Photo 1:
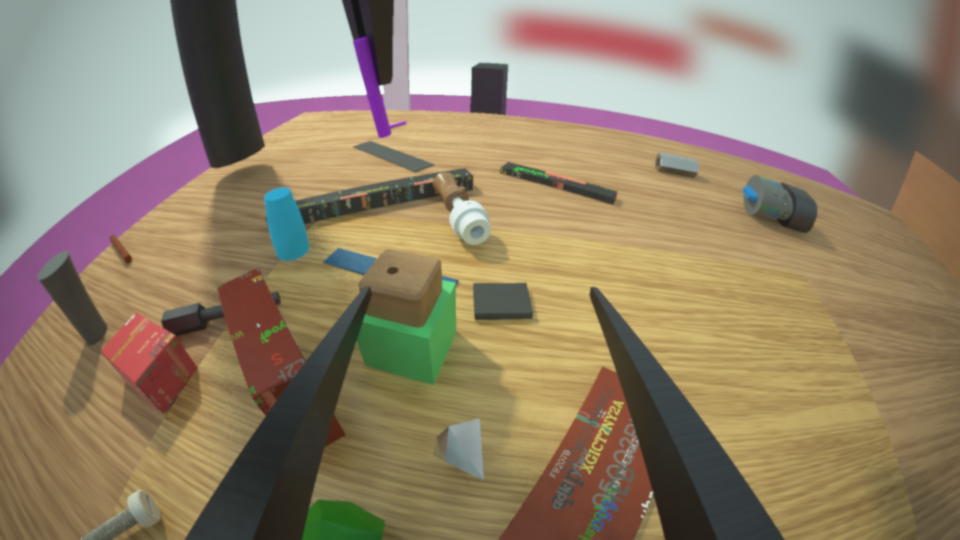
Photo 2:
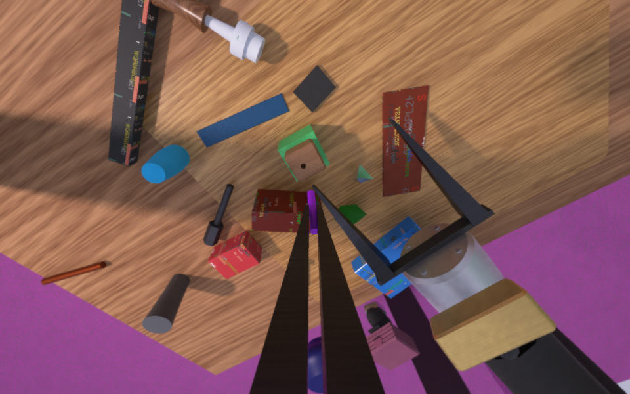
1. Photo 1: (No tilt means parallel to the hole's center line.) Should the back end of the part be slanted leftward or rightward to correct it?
It should be slanted rightward.
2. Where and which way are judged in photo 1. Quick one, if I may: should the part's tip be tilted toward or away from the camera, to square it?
Toward
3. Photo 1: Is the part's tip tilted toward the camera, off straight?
No.
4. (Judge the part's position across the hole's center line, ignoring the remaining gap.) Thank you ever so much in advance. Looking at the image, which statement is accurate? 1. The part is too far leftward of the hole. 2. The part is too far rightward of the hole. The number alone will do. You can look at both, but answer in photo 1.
2
